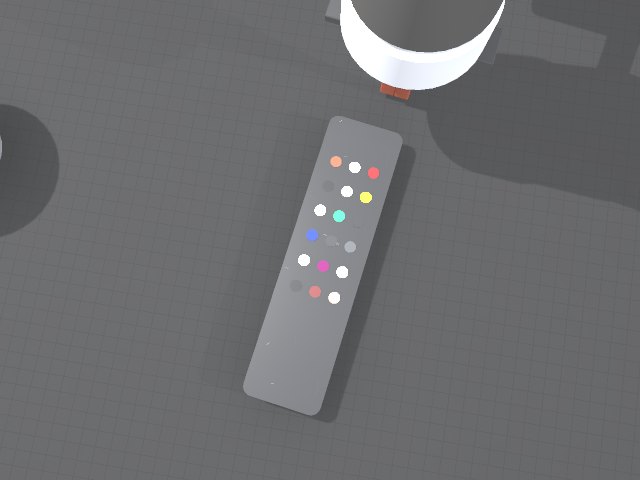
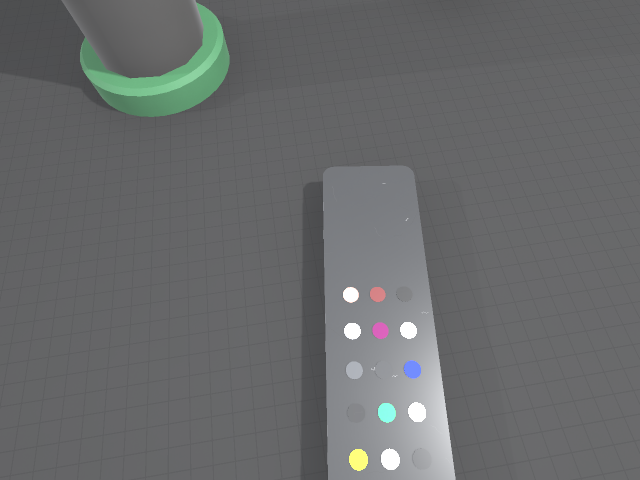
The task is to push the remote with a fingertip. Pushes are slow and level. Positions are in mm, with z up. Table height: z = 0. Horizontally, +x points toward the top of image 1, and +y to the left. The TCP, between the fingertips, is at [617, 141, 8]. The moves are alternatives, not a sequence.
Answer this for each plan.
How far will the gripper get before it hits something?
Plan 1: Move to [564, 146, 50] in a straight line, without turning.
All the way
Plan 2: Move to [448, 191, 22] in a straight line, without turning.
About 28 mm
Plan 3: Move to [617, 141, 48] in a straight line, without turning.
All the way
